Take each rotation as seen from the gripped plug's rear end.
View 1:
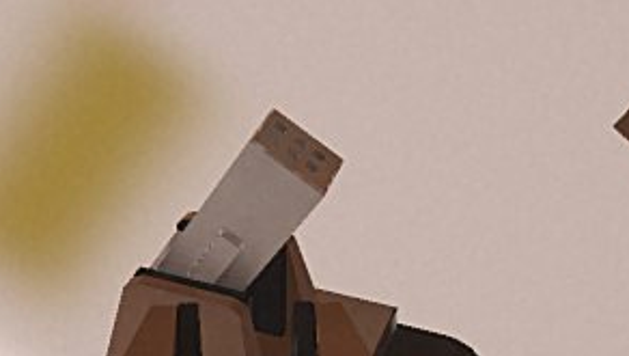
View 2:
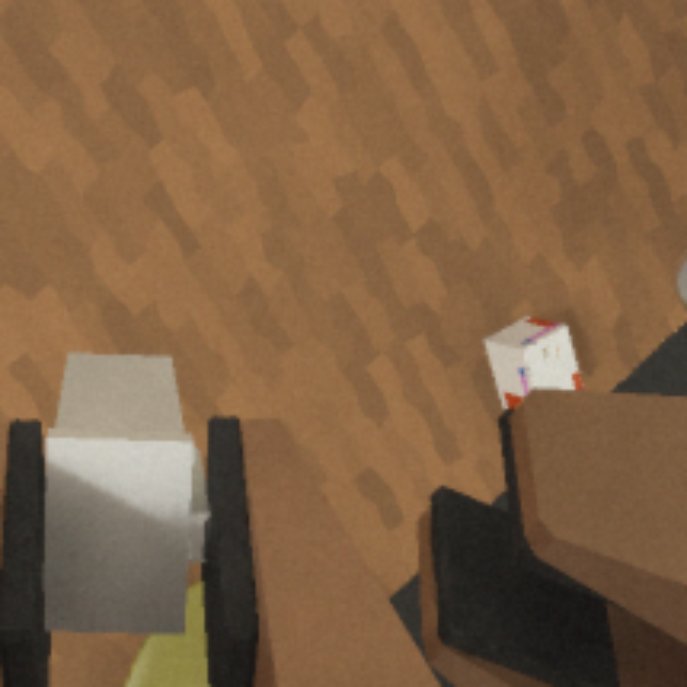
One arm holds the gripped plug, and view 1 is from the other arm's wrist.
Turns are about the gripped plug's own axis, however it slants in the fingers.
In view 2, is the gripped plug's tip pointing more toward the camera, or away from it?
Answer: Away

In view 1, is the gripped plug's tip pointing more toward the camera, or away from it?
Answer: Toward

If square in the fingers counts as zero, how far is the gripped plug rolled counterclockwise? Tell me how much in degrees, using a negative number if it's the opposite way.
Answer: -3
